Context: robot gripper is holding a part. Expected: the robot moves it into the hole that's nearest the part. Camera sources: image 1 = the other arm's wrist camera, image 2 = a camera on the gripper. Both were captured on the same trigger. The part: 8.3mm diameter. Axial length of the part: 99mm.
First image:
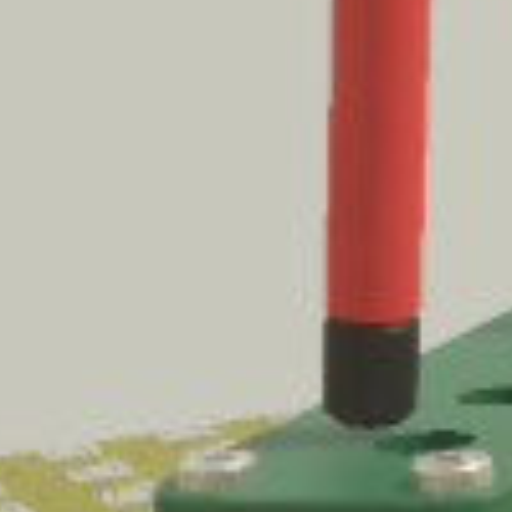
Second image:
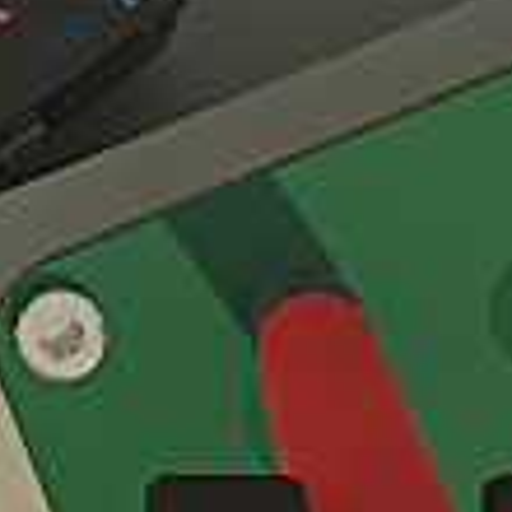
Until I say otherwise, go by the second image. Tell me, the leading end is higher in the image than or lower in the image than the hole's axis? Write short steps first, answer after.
Leading end at (306, 323), hole at (302, 415)
Gap along the axis ≈ 1.6 mm
Pushed straight in, it lands at (304, 323)
Its miss has a component of 92.2 px toward the top of the picture
Scale that way ≈ 13.92 px/mm
Offset = 92.2 / 13.92 = 6.6 mm
So: higher
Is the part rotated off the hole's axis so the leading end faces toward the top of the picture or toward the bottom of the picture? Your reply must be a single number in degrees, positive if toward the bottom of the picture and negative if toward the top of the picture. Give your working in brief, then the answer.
Leading end at (306, 323)
30 mm back along its center line: (337, 416)
If it were straight, that would be at (349, 340)
The difference has a component of 77.0 px toward the bottom of the picture
At about 16.57 px/mm, that's 77.0 / 16.57 = 4.6 mm
Its rear end leans asin(4.6 / 30) = 9° that way, so its leading end points toward the top of the picture
So: -9
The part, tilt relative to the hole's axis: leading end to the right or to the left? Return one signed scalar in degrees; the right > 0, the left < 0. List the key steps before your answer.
Leading end at (306, 323)
30 mm back along its center line: (337, 416)
If it were straight, that would be at (349, 340)
The difference has a component of 12.8 px to the left
At about 16.36 px/mm, that's 12.8 / 16.36 = 0.8 mm
Its rear end leans asin(0.8 / 30) = 2° that way, so its leading end points to the right
So: 2
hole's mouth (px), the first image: (424, 442)
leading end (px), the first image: (369, 417)
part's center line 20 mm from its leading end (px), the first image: (376, 196)
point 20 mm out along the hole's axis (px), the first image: (409, 212)
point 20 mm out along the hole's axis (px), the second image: (329, 435)
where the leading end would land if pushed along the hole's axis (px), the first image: (370, 435)
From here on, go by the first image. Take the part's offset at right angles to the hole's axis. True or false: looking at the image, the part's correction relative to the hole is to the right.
True
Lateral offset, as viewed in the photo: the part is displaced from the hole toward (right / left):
Left
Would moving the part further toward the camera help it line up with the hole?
Yes
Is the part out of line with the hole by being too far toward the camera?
No
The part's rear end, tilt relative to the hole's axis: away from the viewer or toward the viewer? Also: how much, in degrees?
7° toward
